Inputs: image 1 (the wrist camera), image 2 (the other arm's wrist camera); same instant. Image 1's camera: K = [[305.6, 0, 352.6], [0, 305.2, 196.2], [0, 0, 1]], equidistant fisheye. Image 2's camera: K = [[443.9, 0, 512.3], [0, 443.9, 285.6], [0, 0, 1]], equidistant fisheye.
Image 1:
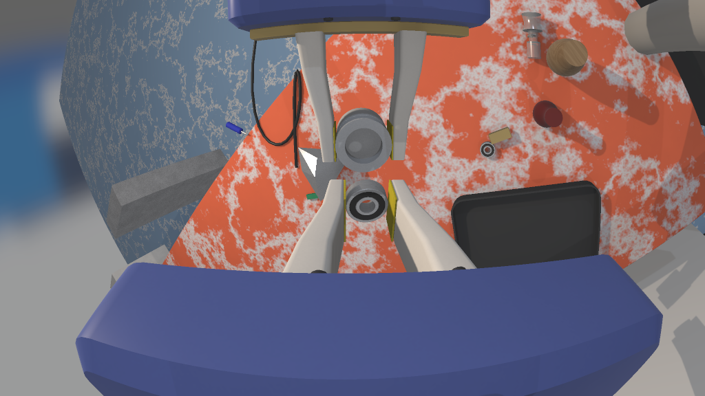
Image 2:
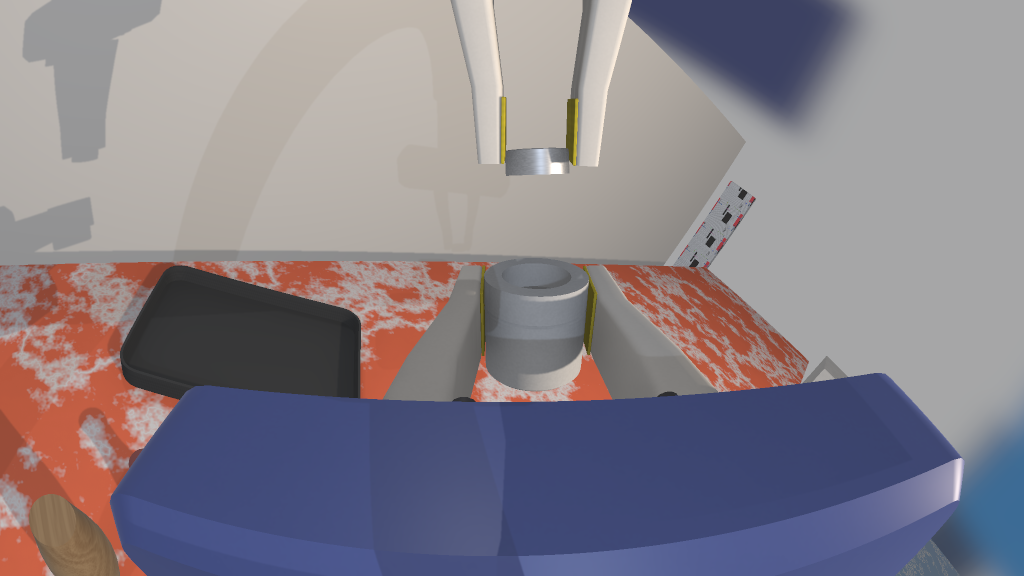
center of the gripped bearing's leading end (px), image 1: (365, 196)
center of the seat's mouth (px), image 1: (363, 146)
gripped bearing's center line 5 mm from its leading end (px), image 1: (366, 202)
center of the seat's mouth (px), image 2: (536, 275)
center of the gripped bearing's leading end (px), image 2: (537, 174)
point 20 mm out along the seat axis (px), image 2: (538, 212)
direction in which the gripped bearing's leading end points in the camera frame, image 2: [0.05, 0.97, 0.25]
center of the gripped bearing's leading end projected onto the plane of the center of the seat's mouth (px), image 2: (535, 256)
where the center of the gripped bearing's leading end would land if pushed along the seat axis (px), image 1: (362, 174)
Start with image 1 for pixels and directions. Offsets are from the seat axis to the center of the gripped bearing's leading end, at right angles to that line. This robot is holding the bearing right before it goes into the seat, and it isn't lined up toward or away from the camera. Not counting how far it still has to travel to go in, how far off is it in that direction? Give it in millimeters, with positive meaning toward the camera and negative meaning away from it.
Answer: -17.2 mm
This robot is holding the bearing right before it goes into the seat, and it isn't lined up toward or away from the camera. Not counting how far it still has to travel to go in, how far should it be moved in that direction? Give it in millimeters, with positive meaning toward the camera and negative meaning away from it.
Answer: +17.2 mm
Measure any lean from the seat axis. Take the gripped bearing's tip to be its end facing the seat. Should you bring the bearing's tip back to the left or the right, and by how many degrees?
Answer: The right, 2°
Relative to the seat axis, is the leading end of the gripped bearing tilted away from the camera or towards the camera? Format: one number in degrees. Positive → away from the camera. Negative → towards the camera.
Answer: -9
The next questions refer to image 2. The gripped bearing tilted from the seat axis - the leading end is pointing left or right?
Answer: right
